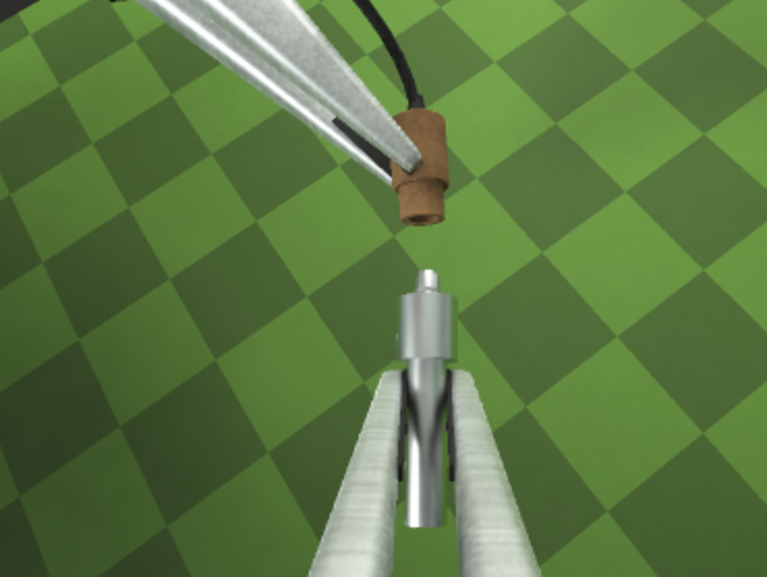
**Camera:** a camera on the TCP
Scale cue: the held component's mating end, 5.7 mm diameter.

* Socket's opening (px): (422, 219)
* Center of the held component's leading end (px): (427, 272)
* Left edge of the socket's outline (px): (408, 220)
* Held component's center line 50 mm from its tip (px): (425, 512)
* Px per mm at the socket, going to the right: 4.4
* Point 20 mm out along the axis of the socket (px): (428, 307)
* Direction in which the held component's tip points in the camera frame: [0.01, -0.96, 0.28]
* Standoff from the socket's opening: 11.9 mm
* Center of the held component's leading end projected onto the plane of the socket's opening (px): (424, 221)
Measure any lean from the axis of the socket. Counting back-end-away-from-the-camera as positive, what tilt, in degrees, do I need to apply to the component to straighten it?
5.5 degrees
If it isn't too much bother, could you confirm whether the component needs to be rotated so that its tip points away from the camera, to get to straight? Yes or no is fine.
No
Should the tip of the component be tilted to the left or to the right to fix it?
The tip should be tilted to the left.
